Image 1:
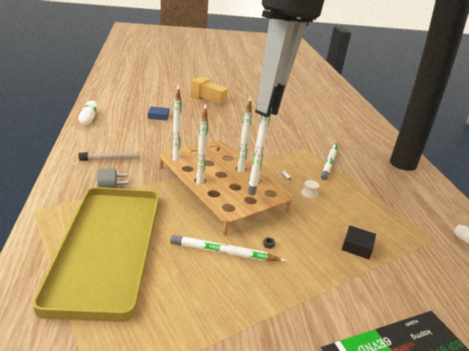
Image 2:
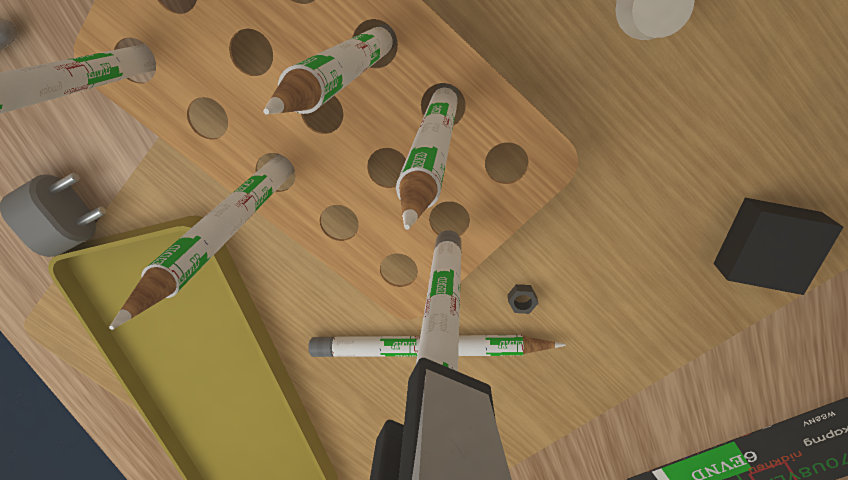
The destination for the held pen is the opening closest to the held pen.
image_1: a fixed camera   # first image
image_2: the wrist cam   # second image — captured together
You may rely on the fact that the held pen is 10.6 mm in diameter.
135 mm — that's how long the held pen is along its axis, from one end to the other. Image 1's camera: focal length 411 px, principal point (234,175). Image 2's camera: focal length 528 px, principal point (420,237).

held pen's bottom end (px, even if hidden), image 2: (448,241)
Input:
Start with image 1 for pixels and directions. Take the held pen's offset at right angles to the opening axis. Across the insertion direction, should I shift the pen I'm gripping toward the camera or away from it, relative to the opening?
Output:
I should shift it away from the camera.
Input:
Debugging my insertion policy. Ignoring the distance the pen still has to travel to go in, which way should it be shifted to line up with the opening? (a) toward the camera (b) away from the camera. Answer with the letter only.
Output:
b
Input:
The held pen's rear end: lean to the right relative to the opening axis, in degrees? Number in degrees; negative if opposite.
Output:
2
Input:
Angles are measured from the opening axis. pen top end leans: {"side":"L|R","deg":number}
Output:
{"side":"R","deg":2}
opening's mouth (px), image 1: (250,200)
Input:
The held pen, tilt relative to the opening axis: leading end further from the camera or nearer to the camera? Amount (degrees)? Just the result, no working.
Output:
nearer, 6°
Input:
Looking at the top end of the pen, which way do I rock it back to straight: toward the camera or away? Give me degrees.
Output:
Toward the camera, 6°
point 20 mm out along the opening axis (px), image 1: (252,187)
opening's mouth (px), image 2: (449,220)
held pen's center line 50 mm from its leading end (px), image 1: (258,158)
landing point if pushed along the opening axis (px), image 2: (450,228)
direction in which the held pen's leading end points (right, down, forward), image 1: [-0.14, 0.88, 0.44]
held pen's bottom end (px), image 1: (251,193)
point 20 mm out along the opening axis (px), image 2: (446,240)
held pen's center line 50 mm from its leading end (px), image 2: (443,296)
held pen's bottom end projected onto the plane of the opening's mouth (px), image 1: (250,202)
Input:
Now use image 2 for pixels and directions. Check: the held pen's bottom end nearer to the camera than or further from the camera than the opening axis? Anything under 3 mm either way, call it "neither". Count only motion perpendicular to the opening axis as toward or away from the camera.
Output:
further
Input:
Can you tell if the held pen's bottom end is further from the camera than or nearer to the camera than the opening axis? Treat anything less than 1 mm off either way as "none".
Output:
further
